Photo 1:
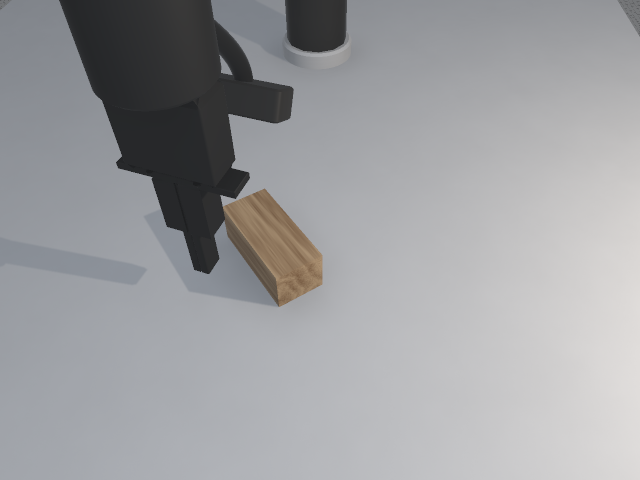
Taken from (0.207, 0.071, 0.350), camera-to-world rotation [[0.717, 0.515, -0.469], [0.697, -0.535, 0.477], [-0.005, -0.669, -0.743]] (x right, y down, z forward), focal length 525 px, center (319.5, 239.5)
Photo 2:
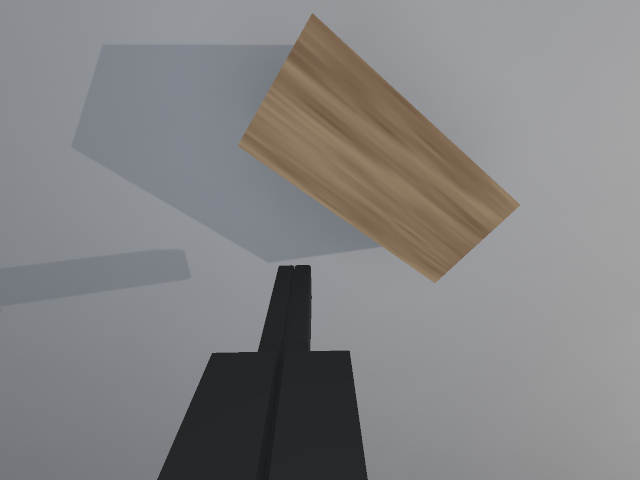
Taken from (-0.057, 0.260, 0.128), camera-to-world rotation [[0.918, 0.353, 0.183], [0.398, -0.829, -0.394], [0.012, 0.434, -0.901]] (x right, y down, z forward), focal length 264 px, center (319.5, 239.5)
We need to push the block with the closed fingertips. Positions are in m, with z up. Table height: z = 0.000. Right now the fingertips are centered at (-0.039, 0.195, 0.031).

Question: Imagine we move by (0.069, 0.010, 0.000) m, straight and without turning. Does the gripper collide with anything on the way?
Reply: No

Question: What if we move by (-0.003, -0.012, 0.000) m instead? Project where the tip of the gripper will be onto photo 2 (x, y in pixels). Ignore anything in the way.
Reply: (280, 299)
